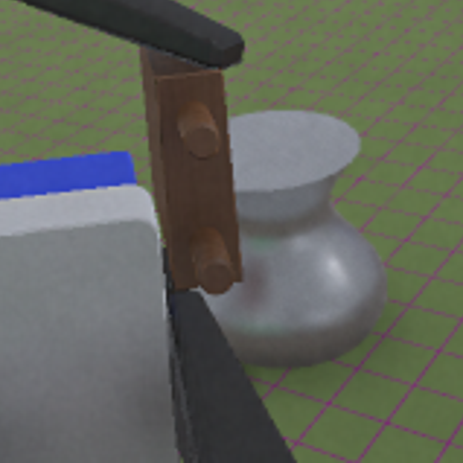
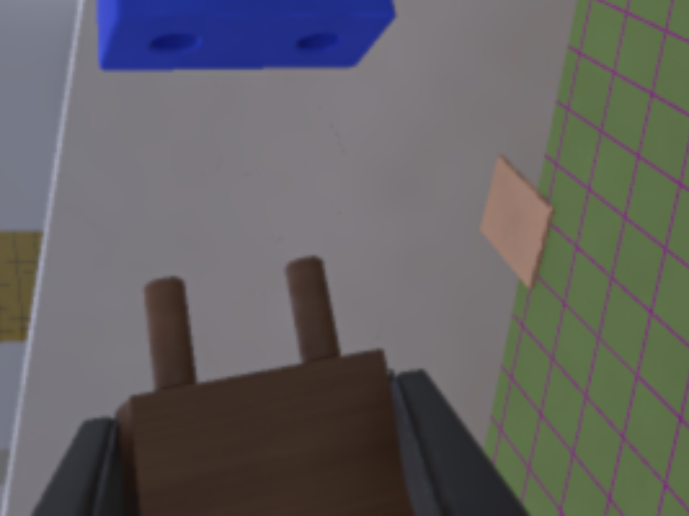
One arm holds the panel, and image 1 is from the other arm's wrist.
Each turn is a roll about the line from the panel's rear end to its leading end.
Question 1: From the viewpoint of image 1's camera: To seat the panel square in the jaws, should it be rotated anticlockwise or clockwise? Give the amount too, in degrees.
clockwise, 17.4 degrees
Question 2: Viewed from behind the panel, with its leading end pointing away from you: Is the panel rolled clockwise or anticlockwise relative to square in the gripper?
clockwise
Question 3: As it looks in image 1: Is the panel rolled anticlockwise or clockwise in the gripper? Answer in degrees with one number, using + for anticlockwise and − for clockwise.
17.4
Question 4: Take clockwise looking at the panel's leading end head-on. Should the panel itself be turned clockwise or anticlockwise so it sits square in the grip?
clockwise
